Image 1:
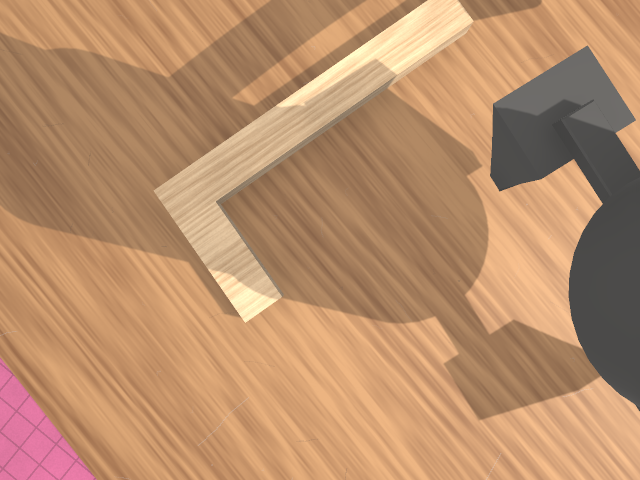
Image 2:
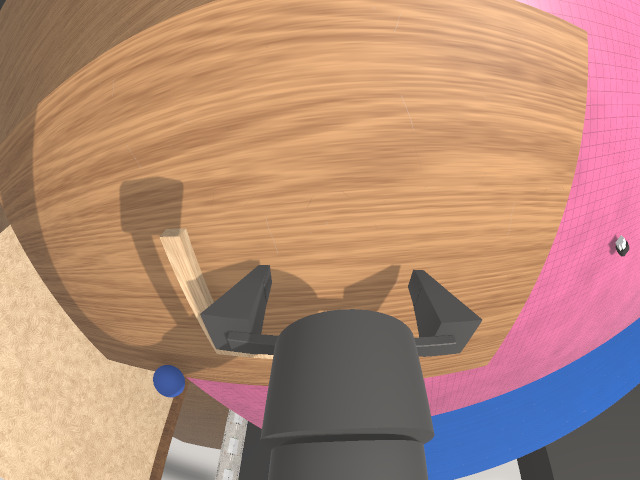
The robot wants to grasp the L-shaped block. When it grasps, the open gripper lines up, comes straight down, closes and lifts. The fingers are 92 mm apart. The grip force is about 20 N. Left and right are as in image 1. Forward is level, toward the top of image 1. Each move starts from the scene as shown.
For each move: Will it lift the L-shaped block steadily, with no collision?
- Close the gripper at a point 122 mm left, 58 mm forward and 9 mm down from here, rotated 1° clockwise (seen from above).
Yes.
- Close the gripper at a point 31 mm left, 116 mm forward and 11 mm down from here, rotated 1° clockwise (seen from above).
No.
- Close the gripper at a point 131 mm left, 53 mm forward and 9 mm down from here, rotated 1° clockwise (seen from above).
Yes.
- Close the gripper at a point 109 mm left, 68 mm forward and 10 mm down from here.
Yes.
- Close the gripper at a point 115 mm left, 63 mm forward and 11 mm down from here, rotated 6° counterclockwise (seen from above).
Yes.
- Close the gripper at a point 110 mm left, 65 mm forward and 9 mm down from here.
Yes.
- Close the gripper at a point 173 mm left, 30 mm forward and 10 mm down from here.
No.
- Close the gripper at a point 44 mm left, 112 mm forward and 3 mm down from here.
No.
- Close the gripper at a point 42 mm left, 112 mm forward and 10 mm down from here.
Yes.
